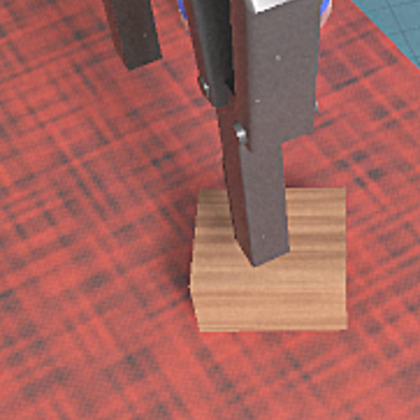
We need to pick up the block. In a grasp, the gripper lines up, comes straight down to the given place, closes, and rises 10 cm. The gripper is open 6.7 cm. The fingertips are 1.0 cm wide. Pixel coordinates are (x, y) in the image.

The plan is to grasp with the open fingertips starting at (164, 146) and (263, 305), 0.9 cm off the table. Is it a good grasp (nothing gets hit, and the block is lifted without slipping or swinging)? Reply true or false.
false
